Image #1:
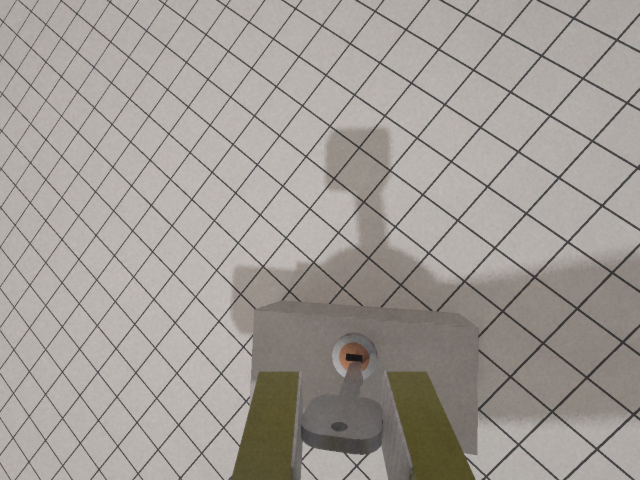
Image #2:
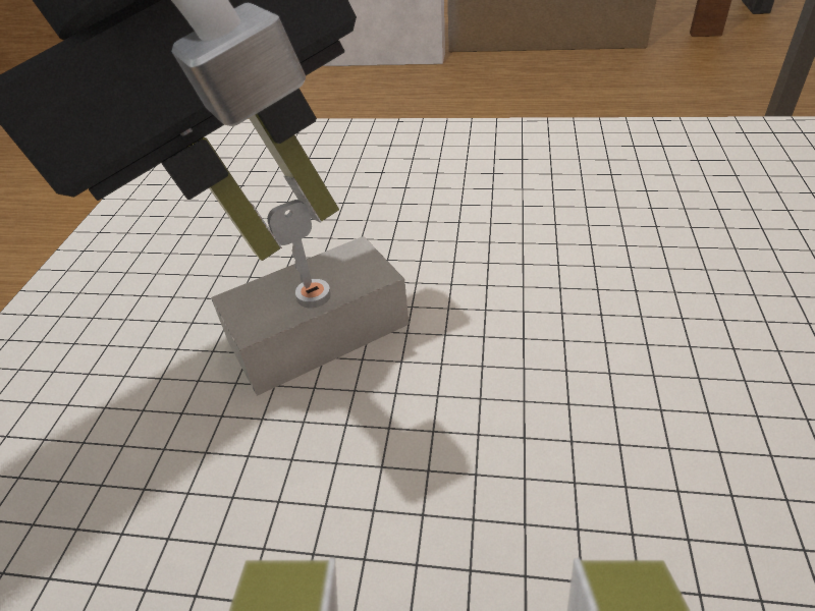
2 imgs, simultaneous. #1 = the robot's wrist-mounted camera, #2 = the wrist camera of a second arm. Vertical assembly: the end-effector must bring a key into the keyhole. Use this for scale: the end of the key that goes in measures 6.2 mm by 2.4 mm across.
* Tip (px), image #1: [358, 364]
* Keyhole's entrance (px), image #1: [354, 357]
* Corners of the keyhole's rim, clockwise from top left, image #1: [345, 353], [362, 355], [362, 362], [345, 360]
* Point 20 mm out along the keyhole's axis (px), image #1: [346, 376]
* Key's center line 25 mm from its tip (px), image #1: [350, 393]
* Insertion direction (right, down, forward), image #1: [0.23, 0.06, 0.97]
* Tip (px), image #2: [306, 287]
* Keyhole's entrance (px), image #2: [312, 289]
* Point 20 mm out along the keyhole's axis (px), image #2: [305, 260]
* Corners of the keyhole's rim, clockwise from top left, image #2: [305, 290], [317, 286], [319, 289], [307, 293]
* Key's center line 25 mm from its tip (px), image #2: [296, 248]
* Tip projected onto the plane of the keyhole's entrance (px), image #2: [307, 289]
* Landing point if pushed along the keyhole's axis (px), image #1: [358, 363]
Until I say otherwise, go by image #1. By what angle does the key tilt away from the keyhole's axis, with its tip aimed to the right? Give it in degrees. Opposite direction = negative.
-1
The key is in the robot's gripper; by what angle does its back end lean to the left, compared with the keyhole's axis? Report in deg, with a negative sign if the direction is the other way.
-1
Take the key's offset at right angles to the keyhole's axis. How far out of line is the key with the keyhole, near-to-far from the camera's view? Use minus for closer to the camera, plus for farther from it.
+1.1 mm
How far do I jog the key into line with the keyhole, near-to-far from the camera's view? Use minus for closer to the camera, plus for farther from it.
-1.1 mm
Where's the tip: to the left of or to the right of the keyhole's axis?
Right
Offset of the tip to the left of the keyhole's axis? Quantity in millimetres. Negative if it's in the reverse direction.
-2.5
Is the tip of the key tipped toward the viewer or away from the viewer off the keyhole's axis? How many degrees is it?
1° toward
